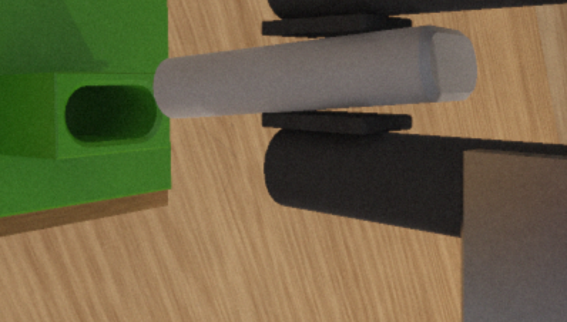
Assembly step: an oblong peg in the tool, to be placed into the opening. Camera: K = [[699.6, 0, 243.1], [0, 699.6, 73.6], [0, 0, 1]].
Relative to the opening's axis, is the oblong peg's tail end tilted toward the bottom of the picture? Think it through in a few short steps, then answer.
Tip at [190, 88]
50 mm back along its center line: [454, 63]
If it were straight, that would be at [440, 81]
The difference has a component of 18.7 px toward the top of the picture
At about 6.97 px/mm, that's 18.7 / 6.97 = 2.7 mm
Its tail end leans asin(2.7 / 50) = 3° that way, so its tip points toward the bottom of the picture
=> No
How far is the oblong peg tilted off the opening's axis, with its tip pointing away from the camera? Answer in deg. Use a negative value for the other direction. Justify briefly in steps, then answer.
If it were straight, the oblong peg would be seen about 44° from end-on
It's seen about 51° from end-on
Its tail end leans 51 - 44 = 7° further from the camera, so its tip points nearer to the camera
=> -7
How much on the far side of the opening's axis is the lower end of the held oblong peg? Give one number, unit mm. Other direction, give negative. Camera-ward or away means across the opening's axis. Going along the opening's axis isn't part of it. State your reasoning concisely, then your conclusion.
Tip at [190, 88], opening at [116, 112]
Gap along the axis ≈ 21.5 mm
Pushed straight in, it lands at [118, 90]
Its miss has a component of 1.8 px further from the camera
Scale that way ≈ 3.84 px/mm
Offset = 1.8 / 3.84 = 0.5 mm
=> +0.5
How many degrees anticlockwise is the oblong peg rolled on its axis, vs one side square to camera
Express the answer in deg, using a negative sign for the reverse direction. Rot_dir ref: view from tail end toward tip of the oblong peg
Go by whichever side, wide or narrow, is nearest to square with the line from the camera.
-3
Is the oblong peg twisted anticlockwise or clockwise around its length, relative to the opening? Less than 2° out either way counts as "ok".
ok
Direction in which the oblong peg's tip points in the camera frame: [-0.82, 0.08, 0.57]
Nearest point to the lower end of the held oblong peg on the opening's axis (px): [189, 113]
